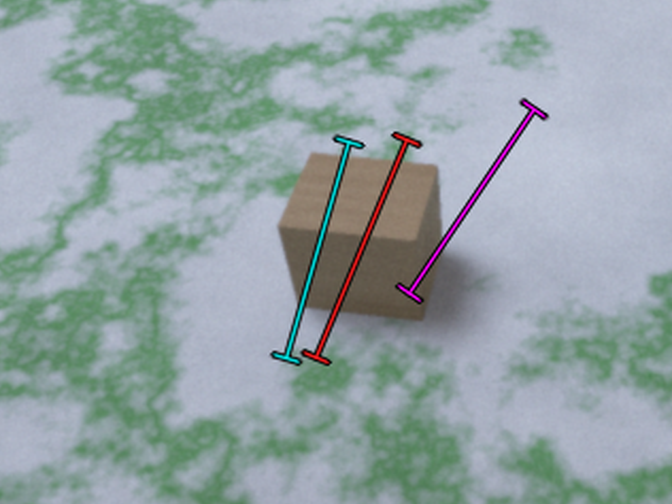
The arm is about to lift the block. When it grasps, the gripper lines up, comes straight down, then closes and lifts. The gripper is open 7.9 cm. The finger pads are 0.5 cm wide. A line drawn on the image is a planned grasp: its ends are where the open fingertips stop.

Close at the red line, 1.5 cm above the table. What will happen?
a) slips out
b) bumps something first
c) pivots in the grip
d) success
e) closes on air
d
